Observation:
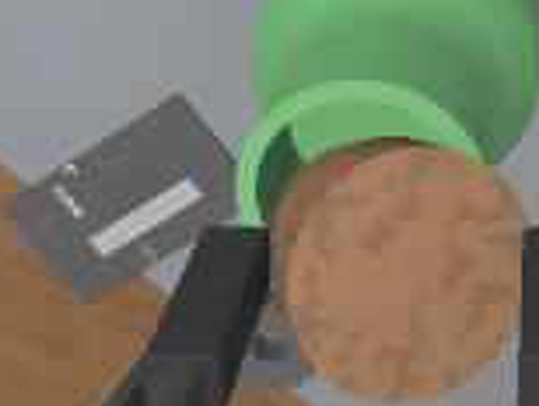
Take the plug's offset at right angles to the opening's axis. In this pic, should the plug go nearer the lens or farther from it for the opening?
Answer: Nearer
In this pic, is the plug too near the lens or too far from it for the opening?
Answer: Too far
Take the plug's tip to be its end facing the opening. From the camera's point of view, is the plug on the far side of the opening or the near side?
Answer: The far side
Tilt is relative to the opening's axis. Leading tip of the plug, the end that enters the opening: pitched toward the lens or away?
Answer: Away
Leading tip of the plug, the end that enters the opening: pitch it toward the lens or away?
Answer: Toward the lens
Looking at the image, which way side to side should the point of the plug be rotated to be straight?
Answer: Right
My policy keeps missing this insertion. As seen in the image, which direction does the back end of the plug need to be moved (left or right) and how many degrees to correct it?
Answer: Left, 20 degrees
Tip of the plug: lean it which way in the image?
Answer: Right
